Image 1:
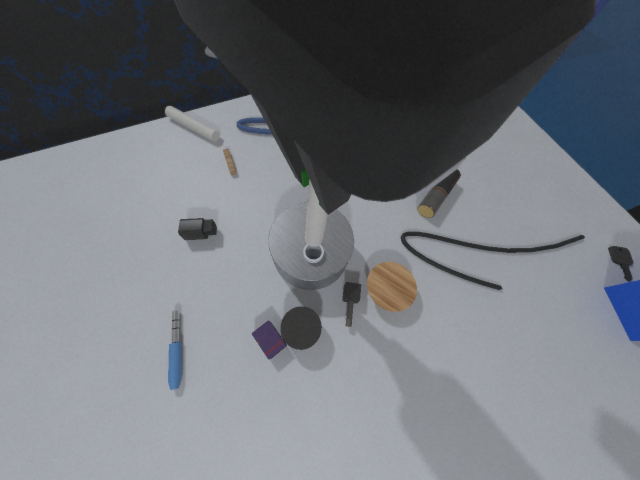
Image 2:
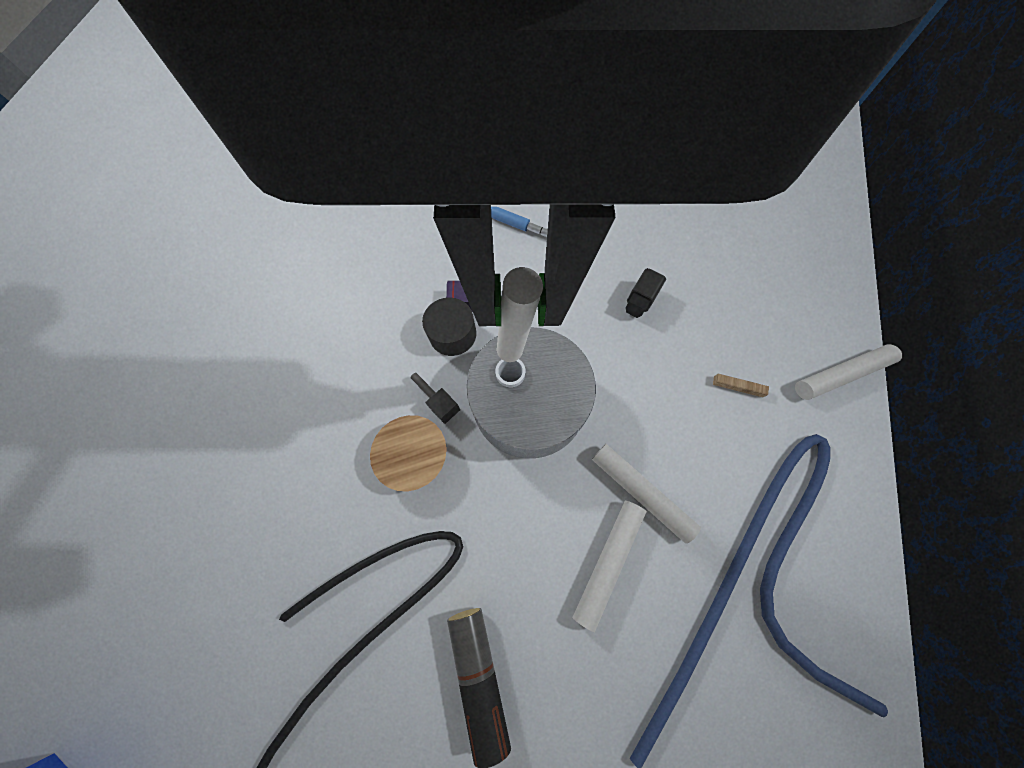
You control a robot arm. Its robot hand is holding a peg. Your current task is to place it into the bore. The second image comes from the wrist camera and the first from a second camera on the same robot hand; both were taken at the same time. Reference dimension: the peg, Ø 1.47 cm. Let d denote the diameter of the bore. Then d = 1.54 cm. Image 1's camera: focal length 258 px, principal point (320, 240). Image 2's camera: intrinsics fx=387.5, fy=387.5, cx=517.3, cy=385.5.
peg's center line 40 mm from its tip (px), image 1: (317, 208)
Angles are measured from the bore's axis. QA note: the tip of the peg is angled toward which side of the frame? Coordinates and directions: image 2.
Left
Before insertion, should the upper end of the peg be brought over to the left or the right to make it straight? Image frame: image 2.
left
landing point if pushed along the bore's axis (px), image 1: (312, 252)
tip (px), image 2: (509, 349)
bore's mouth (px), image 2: (510, 370)
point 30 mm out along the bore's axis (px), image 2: (509, 351)
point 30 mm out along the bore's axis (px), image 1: (314, 238)
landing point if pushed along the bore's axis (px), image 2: (510, 369)
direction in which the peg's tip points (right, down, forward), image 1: [-0.09, 0.51, 0.86]
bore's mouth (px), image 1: (313, 251)
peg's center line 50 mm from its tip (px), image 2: (516, 314)
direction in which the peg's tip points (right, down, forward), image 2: [-0.08, 0.21, 0.97]
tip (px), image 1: (313, 238)
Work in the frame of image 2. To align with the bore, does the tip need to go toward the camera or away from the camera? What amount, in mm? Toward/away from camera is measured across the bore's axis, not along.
toward, 0.8 mm
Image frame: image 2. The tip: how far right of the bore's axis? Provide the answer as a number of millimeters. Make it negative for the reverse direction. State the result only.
+0.1
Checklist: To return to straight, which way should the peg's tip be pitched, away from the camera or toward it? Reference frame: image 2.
The tip should be pitched 6.8° toward the camera.
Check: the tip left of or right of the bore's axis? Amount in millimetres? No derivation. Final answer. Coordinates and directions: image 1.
left, 0.6 mm
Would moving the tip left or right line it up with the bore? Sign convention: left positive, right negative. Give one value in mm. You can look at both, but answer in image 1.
-0.6
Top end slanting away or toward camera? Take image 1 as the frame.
away
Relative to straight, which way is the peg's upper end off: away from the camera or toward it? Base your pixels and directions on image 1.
Its upper end is off away from the camera.
